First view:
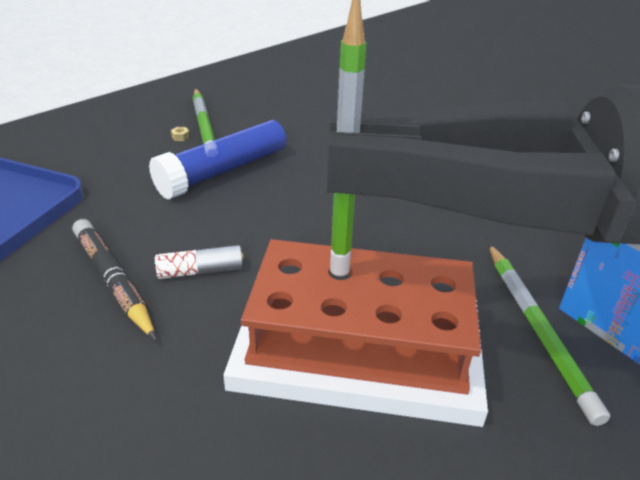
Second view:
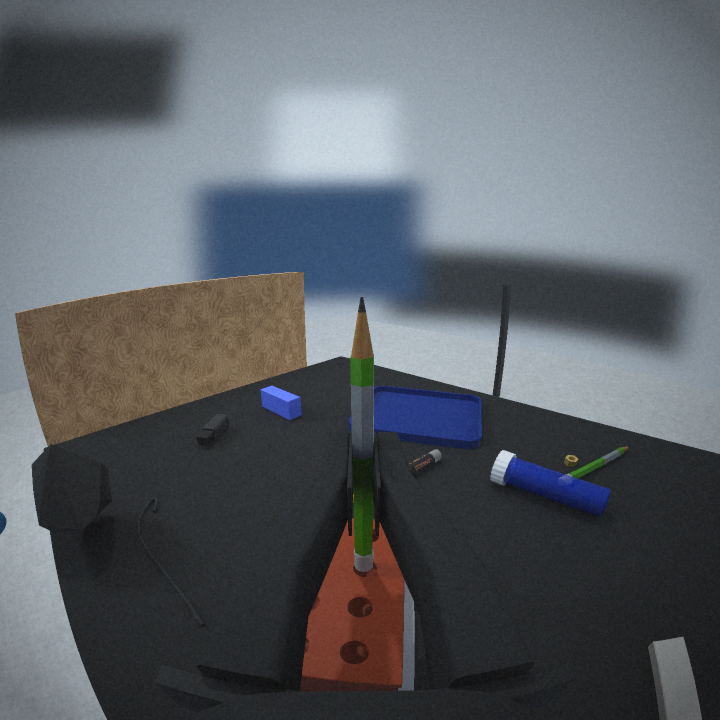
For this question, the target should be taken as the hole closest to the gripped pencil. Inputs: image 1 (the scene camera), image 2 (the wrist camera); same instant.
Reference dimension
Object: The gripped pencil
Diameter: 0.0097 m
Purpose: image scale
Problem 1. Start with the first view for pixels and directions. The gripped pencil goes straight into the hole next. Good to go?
Yes. It's lined up and straight, so guide it straight in.
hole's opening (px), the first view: (340, 272)
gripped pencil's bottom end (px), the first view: (339, 270)
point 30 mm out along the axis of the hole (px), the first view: (343, 223)
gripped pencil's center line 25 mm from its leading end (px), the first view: (342, 230)
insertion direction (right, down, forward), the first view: [-0.03, 0.80, 0.60]
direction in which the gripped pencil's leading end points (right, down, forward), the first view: [-0.03, 0.79, 0.61]
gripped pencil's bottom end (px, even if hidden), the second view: (363, 566)
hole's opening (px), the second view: (364, 568)
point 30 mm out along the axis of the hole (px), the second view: (365, 529)
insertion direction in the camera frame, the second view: [0.00, 0.96, 0.29]
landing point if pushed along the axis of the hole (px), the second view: (363, 567)
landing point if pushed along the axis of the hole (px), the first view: (339, 272)
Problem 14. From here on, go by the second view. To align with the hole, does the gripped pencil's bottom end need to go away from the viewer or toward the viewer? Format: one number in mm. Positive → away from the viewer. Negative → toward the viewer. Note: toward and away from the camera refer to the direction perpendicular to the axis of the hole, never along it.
-0.4
